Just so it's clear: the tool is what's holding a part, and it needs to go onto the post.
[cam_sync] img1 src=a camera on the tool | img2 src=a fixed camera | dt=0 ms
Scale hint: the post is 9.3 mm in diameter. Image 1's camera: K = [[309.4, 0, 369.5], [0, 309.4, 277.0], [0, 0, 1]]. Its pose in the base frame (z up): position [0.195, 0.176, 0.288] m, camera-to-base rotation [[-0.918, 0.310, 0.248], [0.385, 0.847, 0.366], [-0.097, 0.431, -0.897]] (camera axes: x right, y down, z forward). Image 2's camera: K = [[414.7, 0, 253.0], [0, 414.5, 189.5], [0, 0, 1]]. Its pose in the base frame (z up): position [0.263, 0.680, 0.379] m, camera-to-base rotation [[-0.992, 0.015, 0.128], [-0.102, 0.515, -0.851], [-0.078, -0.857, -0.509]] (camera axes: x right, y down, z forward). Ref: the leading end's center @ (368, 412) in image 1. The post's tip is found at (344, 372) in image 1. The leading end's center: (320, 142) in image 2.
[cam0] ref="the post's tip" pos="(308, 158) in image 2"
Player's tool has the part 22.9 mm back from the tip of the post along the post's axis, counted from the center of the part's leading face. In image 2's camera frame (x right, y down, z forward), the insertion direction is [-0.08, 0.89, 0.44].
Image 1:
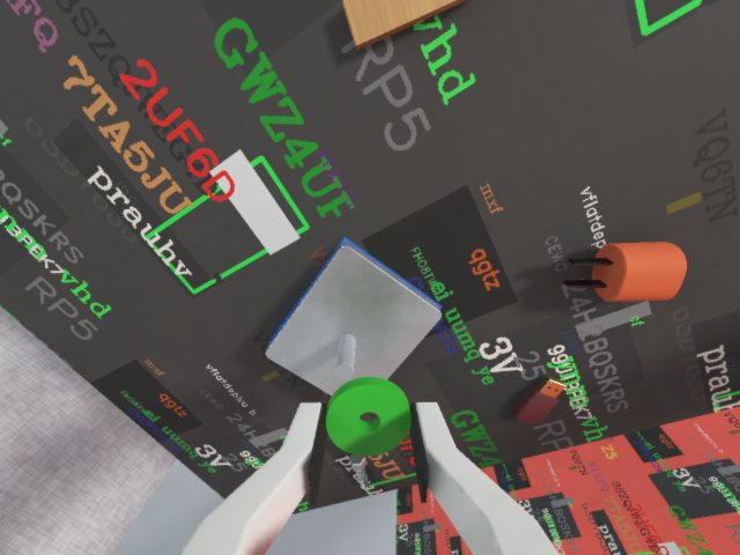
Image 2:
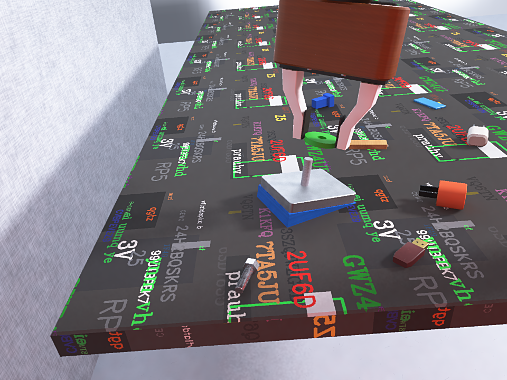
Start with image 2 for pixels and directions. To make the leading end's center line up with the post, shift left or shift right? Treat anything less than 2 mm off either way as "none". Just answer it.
Left

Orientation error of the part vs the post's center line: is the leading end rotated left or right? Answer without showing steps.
Left

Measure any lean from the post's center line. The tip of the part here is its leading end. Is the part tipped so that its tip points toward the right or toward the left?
Its tip points toward the left.

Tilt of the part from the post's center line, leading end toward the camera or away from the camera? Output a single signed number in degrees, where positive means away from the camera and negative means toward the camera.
-1

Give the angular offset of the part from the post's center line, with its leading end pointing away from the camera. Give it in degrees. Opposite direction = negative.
-1

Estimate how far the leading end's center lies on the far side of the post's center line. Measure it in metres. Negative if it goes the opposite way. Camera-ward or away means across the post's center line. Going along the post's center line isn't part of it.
-0.008

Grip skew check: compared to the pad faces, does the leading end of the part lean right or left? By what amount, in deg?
Hard to tell from this view: somewhere between 26° left and 18° right. A closer look or another angle would help.
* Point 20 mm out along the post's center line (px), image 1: (340, 399)
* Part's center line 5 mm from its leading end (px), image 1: (368, 420)
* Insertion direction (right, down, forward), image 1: [-0.01, -0.30, 0.95]
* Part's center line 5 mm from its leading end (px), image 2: (321, 138)
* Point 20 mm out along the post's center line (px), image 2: (311, 141)
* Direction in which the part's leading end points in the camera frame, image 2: [-0.13, 0.89, 0.44]
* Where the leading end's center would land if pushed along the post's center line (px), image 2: (317, 162)
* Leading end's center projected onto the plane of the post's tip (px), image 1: (368, 379)

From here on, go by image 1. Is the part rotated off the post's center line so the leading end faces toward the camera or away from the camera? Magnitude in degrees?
1° away
